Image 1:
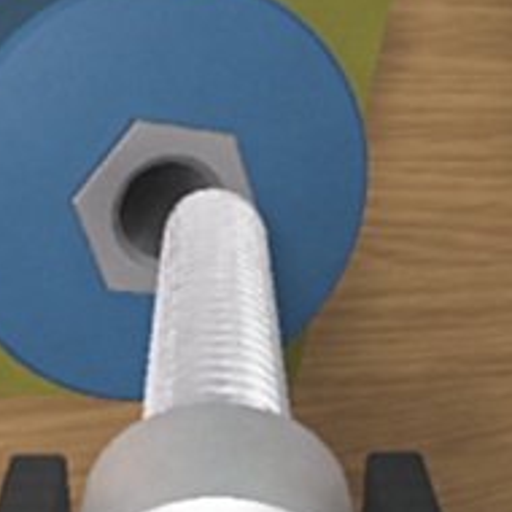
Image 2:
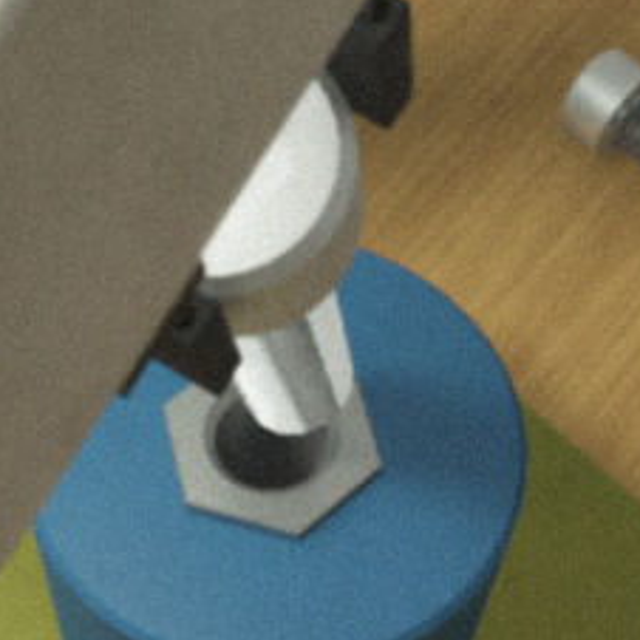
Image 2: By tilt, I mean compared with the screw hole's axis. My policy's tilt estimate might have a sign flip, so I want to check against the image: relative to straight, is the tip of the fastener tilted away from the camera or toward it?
The tip is tilted away from the camera.
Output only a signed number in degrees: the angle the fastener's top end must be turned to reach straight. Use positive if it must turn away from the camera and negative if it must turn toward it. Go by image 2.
19
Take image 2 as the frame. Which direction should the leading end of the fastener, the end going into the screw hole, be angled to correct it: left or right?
left
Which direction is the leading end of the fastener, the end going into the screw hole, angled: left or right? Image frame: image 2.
right
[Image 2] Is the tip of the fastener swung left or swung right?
It's swung right.
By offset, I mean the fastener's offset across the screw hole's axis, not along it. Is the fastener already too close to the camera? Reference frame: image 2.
No
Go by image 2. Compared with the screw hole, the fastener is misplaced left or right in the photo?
Right
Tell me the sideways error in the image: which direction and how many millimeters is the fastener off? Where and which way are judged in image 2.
Right, 3.8 mm
